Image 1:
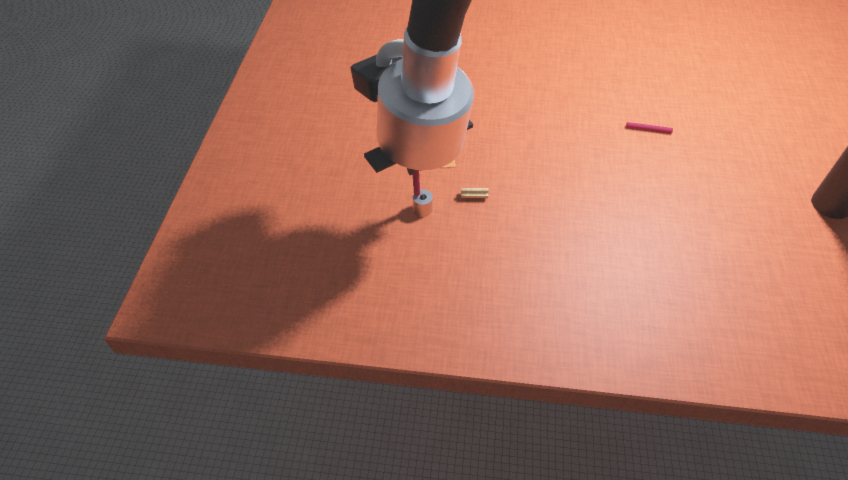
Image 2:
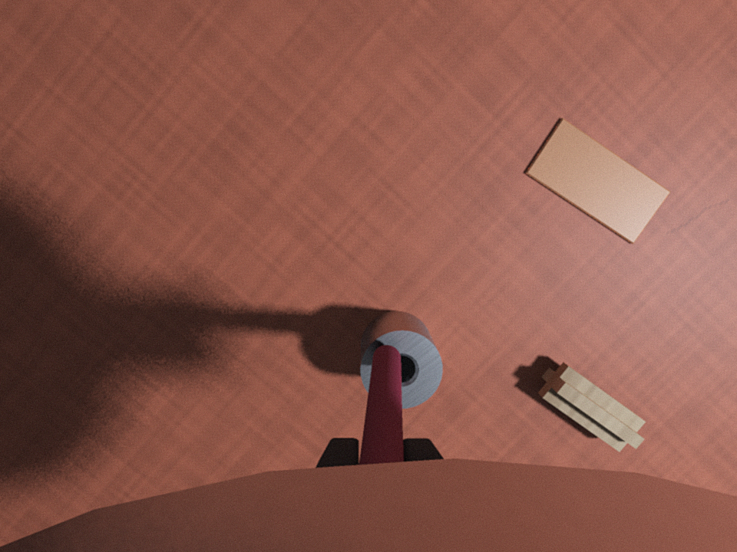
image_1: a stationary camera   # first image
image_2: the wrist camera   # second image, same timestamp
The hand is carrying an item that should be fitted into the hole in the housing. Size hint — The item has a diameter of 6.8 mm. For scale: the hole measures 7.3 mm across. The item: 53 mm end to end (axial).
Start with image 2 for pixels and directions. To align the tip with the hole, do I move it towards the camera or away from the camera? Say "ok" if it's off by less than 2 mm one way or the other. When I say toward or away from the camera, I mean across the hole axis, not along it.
Away
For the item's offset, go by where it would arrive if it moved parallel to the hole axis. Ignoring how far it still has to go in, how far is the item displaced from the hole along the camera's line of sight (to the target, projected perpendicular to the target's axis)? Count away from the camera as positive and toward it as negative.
-5.0 mm
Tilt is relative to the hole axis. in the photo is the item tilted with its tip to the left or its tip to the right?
right
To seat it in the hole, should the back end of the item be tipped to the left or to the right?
right
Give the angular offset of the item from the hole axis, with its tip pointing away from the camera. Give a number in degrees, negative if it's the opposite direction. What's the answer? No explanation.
-1
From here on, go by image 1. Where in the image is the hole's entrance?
(422, 196)
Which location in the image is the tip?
(417, 193)
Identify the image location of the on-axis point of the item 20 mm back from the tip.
(416, 181)
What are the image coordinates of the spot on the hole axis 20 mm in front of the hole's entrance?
(422, 183)
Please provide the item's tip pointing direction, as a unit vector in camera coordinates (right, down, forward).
[0.03, 0.57, 0.82]
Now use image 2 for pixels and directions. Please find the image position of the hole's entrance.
(401, 370)
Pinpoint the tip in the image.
(386, 357)
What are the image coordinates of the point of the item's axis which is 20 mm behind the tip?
(385, 393)
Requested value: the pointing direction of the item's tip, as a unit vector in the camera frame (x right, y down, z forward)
[0.06, -0.20, 0.98]
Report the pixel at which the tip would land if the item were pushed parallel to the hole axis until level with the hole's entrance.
(386, 353)
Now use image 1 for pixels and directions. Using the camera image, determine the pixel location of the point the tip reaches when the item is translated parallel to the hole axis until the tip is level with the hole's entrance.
(417, 195)
